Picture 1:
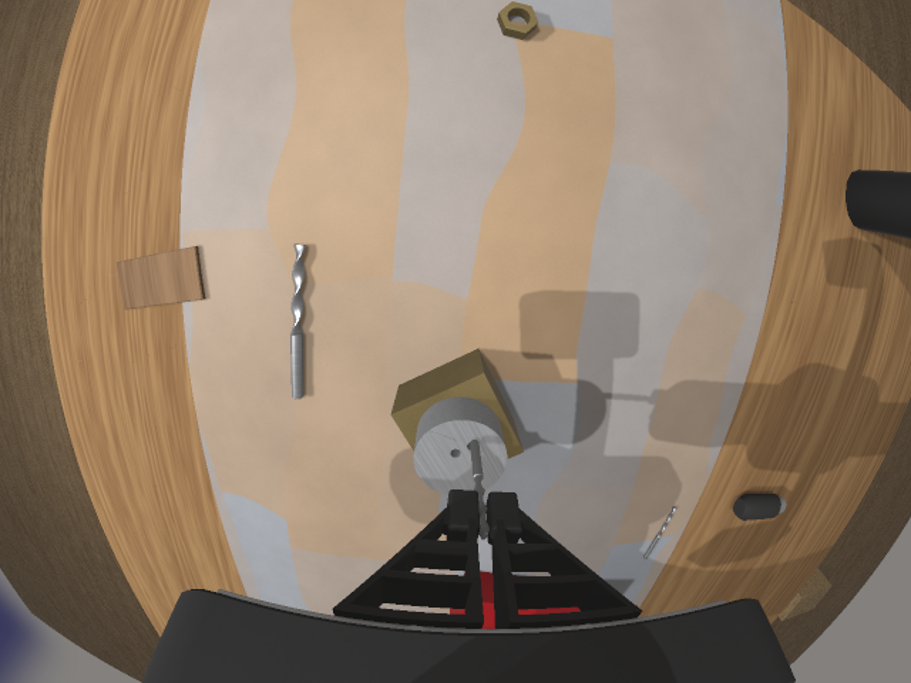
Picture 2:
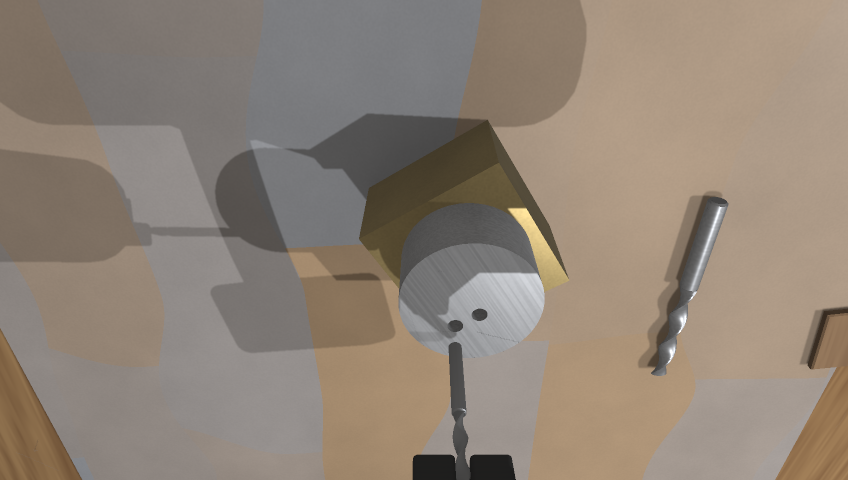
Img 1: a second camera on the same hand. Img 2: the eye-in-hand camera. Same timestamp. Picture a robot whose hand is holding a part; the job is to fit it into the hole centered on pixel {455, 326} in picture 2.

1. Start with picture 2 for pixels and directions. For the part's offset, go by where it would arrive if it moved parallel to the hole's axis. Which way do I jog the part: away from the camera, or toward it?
toward

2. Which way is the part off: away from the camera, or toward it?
away

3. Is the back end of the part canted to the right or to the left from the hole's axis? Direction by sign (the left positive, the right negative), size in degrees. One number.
0

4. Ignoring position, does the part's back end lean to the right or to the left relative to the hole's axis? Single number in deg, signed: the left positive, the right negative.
0

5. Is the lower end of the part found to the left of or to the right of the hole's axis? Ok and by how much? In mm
0 mm

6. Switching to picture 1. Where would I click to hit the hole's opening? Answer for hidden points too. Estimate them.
[472, 446]

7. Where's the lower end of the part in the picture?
[474, 442]

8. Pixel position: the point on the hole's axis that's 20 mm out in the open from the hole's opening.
[475, 477]

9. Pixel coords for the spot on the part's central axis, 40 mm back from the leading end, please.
[482, 513]

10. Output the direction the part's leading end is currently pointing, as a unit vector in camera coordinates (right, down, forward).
[-0.02, -0.31, 0.95]

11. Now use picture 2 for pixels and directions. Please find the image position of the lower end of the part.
[455, 346]

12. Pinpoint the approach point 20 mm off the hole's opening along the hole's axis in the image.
[458, 383]

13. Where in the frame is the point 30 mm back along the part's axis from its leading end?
[460, 442]

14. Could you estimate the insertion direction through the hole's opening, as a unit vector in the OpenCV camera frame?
[0.01, -0.53, 0.84]

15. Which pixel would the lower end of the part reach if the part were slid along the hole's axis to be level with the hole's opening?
[454, 337]

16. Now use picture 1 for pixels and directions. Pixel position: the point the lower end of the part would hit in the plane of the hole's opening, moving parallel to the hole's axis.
[473, 438]
